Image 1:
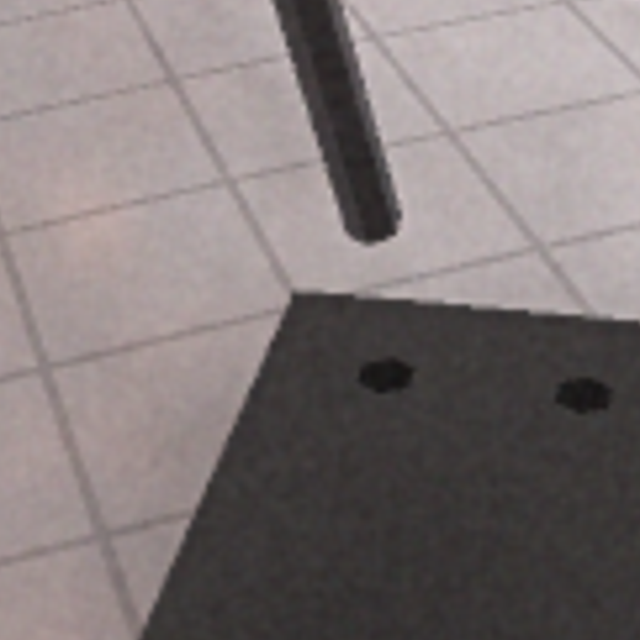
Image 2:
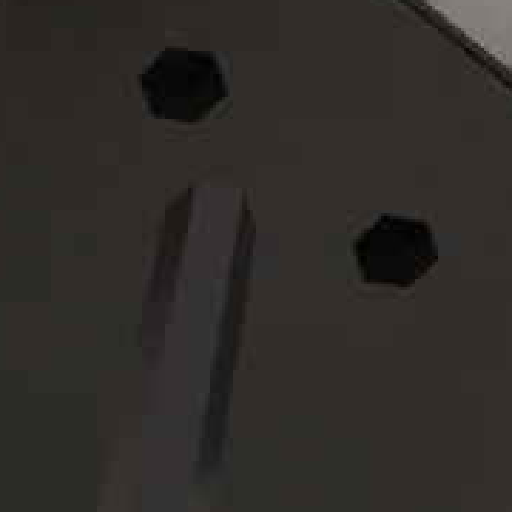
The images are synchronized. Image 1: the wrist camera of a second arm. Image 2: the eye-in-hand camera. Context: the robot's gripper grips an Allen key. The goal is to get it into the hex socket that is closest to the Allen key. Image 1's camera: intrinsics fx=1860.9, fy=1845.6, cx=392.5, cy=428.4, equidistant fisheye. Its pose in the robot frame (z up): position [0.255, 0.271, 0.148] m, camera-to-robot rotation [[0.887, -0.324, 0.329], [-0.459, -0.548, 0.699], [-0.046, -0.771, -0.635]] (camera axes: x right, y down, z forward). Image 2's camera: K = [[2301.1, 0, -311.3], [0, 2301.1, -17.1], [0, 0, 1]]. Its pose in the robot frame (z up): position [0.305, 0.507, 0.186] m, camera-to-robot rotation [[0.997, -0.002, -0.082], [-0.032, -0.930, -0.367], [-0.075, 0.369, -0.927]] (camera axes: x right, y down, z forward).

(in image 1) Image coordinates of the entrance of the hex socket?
(386,375)

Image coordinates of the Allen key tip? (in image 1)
(375,227)

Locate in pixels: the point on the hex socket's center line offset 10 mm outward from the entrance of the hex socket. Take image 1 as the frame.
(381,307)

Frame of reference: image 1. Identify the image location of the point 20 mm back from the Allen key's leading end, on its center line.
(334,93)

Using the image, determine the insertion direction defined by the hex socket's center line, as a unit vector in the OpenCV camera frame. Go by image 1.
[0.05, 0.77, 0.63]

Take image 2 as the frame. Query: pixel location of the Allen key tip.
(212,214)

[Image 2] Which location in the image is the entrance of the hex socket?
(182,85)

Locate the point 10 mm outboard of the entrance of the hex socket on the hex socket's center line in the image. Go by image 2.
(198,138)

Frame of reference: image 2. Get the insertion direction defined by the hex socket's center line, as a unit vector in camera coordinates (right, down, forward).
[0.08, -0.37, 0.93]

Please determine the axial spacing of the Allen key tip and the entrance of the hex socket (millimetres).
22

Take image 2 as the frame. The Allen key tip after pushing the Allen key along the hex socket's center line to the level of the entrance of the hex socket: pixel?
(176,91)

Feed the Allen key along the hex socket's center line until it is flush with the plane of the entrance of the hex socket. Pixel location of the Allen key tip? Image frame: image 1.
(384,379)

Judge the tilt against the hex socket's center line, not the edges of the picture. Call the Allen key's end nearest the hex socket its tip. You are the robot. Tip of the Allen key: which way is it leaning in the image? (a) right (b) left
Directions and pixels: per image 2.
a

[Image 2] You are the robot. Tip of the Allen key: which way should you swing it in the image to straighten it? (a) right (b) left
b

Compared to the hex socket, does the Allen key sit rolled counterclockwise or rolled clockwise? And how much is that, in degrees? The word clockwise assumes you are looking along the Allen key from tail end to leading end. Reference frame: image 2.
0°

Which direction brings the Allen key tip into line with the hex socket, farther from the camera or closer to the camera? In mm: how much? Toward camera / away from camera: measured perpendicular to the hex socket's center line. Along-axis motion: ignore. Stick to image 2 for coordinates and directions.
0 mm

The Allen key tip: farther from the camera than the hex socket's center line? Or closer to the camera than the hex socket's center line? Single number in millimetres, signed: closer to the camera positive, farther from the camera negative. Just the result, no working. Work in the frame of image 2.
0

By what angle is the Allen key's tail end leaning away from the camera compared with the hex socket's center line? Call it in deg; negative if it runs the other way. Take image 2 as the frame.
+1

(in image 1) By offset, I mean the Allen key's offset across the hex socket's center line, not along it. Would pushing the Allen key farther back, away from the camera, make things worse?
No

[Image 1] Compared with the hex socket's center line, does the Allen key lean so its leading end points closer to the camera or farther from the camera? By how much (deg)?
10° farther

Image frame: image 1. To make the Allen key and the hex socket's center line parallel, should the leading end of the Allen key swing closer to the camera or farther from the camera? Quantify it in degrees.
10° closer
